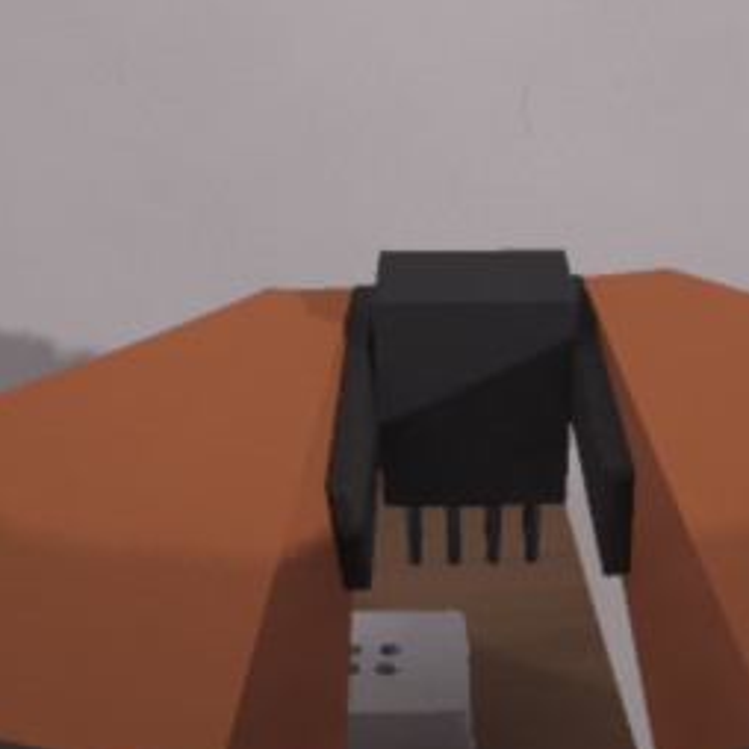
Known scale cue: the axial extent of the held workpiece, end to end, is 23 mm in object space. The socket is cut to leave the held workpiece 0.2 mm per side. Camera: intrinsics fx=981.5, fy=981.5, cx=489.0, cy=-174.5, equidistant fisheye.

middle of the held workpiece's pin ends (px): [473, 548]
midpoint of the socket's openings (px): [332, 658]
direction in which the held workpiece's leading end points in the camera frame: [-0.01, 1.00, 0.05]
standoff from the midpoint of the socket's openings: 8 mm
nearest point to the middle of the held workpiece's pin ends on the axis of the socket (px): [321, 562]
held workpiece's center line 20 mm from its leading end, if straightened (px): [458, 277]
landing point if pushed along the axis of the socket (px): [479, 642]
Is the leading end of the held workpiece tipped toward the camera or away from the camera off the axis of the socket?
away
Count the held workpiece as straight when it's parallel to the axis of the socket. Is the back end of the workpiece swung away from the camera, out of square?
No
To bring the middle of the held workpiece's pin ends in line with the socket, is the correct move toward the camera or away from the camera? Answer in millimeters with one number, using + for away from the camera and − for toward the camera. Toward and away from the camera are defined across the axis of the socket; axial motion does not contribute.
-1
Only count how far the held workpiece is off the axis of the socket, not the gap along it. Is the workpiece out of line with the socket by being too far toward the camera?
No
